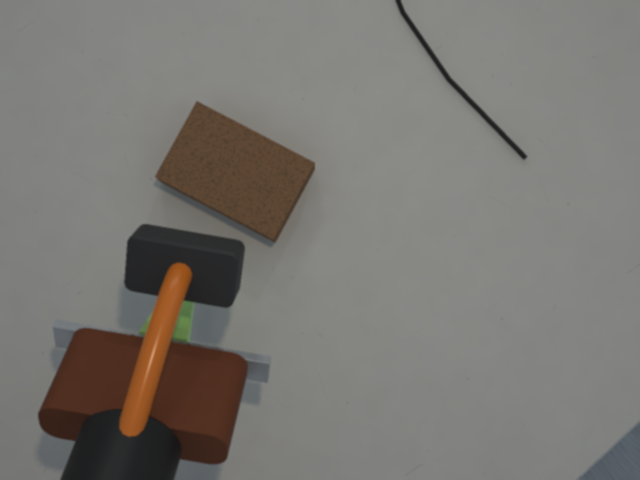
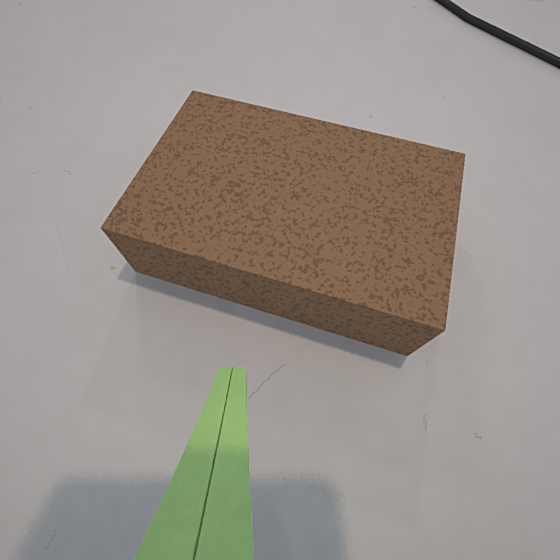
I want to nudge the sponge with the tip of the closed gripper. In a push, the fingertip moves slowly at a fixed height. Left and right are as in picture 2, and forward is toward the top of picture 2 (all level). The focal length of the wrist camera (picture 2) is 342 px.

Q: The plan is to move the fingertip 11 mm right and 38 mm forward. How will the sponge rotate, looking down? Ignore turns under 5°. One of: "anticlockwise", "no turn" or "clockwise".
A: no turn
